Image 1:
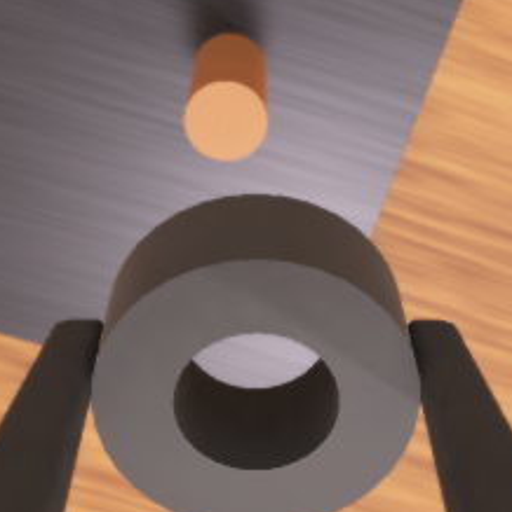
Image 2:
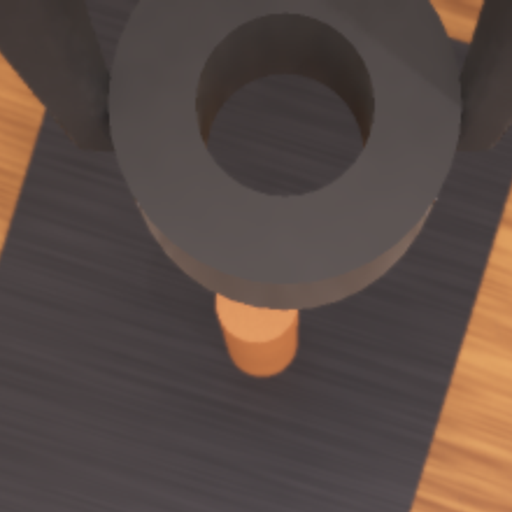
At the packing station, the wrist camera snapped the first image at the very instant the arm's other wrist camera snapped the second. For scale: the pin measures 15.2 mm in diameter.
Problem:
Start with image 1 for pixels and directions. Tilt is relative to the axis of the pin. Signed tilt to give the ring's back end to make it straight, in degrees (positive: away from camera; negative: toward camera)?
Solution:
-3°
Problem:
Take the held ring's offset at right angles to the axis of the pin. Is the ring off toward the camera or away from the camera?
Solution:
away from the camera
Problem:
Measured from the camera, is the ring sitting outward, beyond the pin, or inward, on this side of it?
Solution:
Outward
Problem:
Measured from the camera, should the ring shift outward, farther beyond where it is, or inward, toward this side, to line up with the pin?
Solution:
Inward
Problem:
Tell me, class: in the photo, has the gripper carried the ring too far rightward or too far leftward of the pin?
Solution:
It has carried it too far rightward.
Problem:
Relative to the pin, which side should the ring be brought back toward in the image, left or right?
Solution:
Left
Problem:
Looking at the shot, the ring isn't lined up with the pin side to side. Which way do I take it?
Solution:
Left
